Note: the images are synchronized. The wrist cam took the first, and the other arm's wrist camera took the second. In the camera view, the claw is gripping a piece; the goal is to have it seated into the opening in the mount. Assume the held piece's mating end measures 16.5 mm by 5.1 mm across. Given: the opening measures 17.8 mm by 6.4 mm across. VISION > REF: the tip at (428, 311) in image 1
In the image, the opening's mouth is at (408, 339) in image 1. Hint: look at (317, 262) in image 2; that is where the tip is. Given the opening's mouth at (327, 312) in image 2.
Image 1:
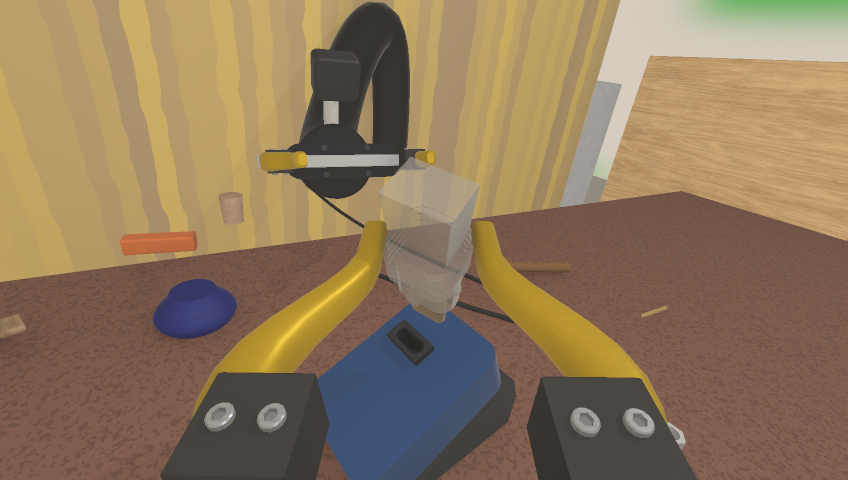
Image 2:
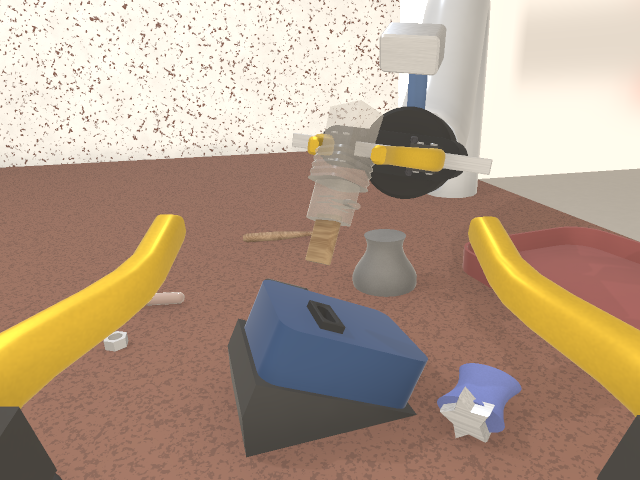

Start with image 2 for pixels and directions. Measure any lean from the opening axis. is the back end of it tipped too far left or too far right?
left
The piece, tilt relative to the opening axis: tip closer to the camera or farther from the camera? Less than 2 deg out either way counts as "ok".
closer
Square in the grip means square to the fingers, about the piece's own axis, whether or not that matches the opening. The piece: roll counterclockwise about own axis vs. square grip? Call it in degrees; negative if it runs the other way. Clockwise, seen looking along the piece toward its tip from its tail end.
-30.2
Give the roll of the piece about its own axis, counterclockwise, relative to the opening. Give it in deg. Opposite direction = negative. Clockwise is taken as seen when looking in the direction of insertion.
17.3
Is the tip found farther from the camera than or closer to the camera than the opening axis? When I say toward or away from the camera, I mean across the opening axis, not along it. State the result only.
farther
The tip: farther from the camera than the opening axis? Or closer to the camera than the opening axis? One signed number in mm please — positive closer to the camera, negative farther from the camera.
-4.1
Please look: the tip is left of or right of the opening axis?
left
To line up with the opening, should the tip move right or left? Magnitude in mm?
right, 13.6 mm
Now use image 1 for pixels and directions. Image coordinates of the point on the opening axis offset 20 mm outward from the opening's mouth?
(397, 314)
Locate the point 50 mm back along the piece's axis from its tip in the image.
(428, 248)
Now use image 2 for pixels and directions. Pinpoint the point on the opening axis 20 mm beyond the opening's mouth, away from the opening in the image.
(343, 275)
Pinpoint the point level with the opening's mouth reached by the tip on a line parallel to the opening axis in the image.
(302, 299)
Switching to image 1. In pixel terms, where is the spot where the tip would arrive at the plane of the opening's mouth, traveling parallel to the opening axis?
(437, 336)
